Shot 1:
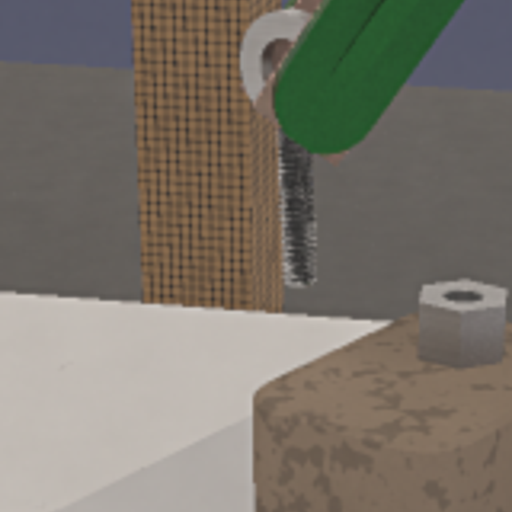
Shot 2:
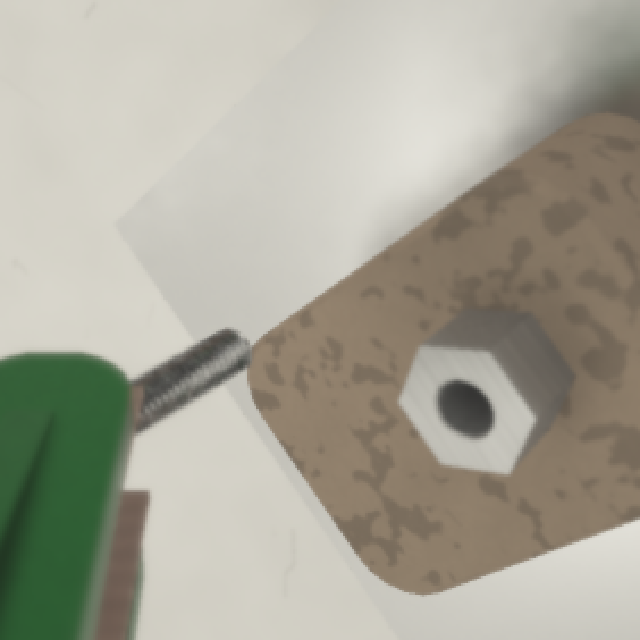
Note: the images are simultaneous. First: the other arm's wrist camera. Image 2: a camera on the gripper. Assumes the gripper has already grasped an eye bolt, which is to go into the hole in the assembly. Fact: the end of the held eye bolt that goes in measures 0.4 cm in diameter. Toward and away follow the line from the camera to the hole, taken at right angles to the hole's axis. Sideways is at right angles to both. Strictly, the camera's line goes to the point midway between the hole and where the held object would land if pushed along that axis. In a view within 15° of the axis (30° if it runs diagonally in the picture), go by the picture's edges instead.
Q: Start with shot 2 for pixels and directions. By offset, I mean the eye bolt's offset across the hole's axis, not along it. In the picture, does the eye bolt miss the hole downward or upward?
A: It misses upward in the picture.
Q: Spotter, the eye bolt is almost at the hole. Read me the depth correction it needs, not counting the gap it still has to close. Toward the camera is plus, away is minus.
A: +12.9 mm
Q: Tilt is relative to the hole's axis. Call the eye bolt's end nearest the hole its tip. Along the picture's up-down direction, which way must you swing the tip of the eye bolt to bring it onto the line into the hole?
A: Upward
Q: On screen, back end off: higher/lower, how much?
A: Higher, 3°
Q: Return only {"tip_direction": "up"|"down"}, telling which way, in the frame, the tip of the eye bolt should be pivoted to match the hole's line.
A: {"tip_direction": "up"}
